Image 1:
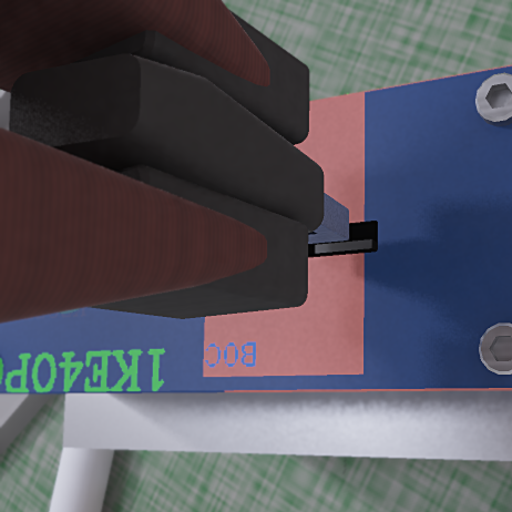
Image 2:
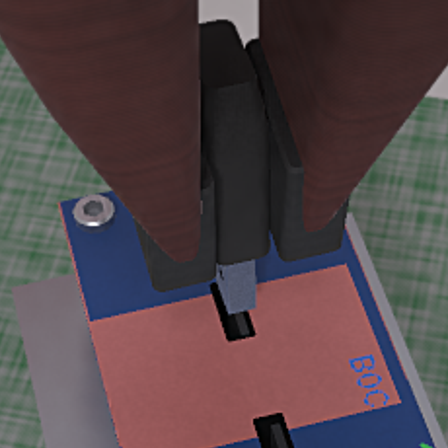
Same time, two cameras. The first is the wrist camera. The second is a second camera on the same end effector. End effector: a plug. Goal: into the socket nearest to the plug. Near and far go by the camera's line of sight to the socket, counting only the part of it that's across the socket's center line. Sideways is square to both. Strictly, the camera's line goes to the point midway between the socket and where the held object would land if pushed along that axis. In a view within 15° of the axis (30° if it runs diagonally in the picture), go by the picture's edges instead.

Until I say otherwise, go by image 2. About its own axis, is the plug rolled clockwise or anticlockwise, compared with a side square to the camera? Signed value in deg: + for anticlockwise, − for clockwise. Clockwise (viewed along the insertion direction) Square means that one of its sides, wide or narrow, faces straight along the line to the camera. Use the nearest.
13

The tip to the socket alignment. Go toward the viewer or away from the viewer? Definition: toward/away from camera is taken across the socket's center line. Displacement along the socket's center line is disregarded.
Away

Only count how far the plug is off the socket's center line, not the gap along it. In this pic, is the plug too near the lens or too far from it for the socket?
Too near

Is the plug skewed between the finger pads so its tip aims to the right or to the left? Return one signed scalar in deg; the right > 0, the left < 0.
-1

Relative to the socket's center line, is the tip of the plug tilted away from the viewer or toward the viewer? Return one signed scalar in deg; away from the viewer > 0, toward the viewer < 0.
-3

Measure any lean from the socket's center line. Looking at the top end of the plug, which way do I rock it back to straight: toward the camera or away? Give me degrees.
Toward the camera, 3°
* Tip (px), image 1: (310, 228)
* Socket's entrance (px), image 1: (340, 239)
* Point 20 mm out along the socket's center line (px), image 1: (260, 199)
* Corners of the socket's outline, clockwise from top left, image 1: (305, 227), (378, 220), (377, 251), (304, 258)
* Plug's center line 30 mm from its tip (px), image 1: (155, 146)
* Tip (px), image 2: (232, 284)
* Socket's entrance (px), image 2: (232, 309)
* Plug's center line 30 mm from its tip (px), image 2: (222, 116)
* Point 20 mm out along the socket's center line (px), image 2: (227, 217)
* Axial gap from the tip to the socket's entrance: 7.1 mm
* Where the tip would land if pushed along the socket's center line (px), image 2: (234, 314)
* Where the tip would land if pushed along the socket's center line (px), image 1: (334, 240)

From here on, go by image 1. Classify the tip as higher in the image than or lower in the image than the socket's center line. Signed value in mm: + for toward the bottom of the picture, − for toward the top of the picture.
0.5
